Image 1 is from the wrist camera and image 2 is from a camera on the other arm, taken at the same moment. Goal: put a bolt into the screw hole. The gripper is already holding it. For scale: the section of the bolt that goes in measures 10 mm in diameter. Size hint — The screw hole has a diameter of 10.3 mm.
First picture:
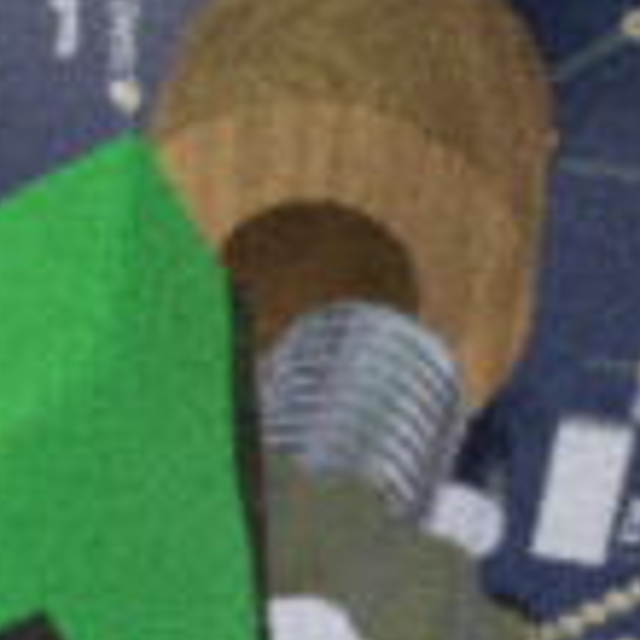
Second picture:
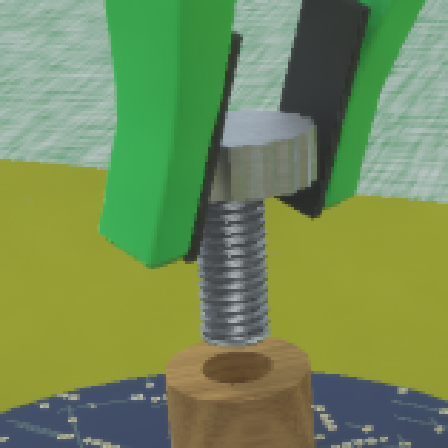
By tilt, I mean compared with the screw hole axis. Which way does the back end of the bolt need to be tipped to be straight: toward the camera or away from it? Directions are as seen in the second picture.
The back end needs to be tipped toward the camera.
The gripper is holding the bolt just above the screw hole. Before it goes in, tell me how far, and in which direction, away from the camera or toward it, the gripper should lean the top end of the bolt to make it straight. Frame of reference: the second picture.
6 degrees, toward the camera
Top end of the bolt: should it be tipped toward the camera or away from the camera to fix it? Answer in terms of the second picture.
toward
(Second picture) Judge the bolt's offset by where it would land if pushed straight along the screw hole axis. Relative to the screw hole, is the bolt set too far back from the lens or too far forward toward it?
Too far forward toward the lens, 3 mm.
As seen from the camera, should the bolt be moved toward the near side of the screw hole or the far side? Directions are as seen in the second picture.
far
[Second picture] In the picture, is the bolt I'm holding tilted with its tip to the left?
Yes
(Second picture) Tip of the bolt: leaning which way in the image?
Left
